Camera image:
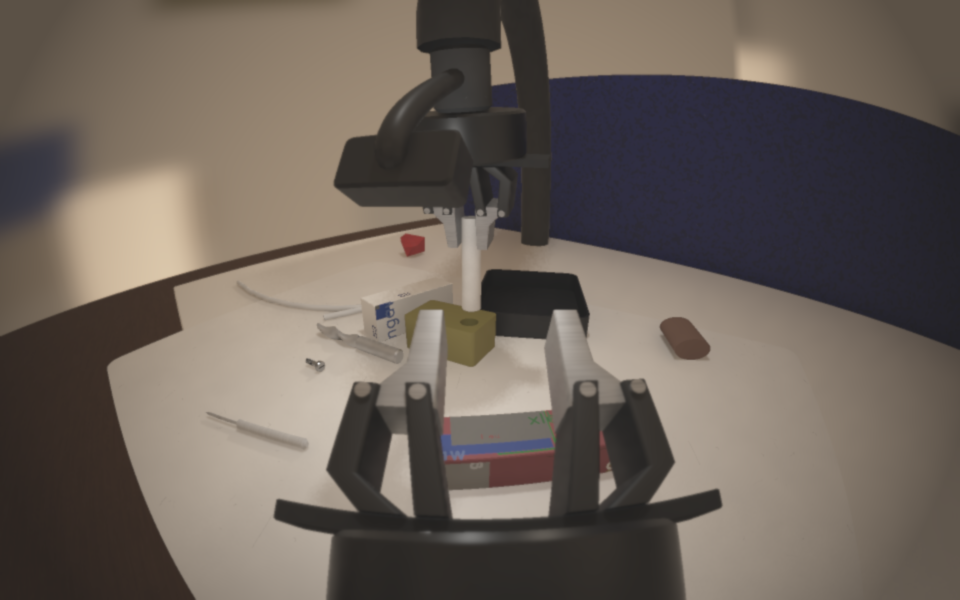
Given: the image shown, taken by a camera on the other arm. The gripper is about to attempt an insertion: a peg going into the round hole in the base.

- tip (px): (471, 307)
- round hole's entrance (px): (469, 322)
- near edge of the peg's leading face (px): (471, 311)
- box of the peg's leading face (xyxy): [462, 304, 480, 311]
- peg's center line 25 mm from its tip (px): (471, 278)
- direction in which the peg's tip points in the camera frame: [0.00, 0.93, 0.36]
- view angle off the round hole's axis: 65.0°
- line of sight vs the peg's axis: 67.2°
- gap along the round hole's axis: 13.2 mm
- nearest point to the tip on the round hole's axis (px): (469, 307)
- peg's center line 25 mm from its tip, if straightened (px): (471, 278)
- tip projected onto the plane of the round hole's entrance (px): (471, 322)
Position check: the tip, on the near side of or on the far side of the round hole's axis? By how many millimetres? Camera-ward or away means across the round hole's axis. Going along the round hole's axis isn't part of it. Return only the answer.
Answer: 0.6 mm to the near side
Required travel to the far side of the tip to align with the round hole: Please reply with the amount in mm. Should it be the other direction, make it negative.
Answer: 0.6
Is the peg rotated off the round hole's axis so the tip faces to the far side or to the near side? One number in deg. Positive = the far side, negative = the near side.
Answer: 0.0
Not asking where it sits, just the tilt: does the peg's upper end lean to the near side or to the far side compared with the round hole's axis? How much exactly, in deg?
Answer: 0.0°
